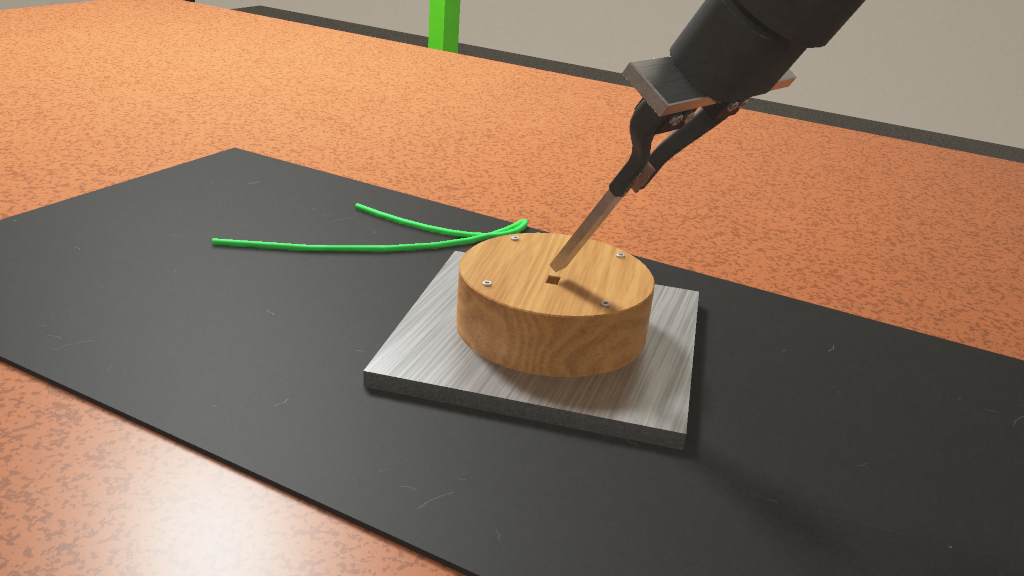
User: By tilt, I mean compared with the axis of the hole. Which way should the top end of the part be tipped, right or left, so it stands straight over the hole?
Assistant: It should be tipped left.
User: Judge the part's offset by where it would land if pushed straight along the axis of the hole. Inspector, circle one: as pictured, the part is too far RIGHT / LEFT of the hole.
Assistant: Right
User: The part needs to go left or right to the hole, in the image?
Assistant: Left
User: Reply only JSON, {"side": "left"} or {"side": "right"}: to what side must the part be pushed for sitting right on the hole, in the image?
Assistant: {"side": "left"}
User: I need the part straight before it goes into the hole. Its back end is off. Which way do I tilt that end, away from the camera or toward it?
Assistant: Away from the camera.
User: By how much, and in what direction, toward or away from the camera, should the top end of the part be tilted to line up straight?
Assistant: 21° away from the camera
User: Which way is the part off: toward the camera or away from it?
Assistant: Away from the camera, 3.5 mm.
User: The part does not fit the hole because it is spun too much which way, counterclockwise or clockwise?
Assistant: clockwise
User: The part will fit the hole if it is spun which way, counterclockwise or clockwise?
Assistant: counterclockwise
